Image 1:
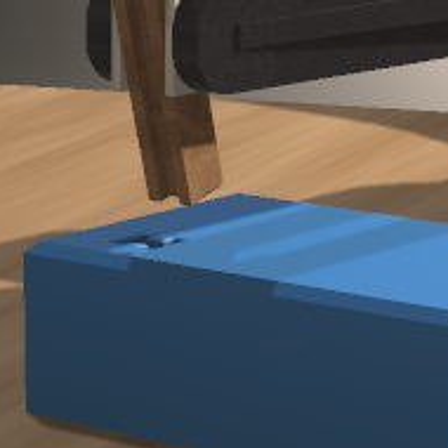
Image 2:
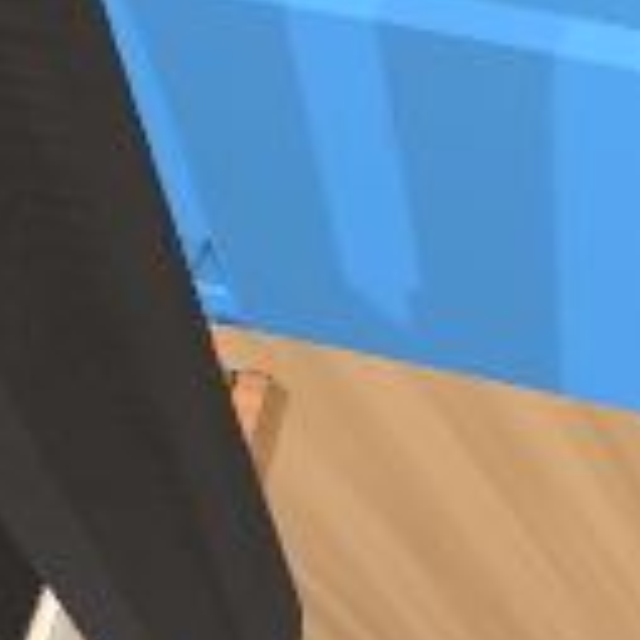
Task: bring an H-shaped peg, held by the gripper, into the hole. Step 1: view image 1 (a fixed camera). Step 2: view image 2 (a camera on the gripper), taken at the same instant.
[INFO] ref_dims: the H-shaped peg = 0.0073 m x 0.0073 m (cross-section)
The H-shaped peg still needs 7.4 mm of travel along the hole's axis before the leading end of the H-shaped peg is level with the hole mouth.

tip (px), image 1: (186, 193)
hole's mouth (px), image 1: (147, 240)
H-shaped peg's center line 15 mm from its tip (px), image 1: (168, 87)
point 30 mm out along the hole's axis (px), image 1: (149, 16)
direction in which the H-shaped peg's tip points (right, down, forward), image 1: [0.19, 0.83, 0.53]
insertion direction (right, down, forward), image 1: [0.01, 0.93, 0.37]
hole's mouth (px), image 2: (166, 259)
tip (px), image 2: (231, 372)
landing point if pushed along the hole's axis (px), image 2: (262, 281)
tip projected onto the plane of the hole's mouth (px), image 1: (186, 248)
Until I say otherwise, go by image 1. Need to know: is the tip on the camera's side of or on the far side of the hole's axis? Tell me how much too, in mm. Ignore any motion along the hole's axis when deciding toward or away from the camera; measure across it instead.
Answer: 5 mm to the camera's side
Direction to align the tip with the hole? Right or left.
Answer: left
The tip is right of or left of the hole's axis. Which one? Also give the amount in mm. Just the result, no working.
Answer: 5 mm right
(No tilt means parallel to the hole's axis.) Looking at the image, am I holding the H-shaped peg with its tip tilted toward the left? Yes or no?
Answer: No
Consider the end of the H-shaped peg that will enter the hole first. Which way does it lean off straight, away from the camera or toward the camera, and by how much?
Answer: Away from the camera, 11°
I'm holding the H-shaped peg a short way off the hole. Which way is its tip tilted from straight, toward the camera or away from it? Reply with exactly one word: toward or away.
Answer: away
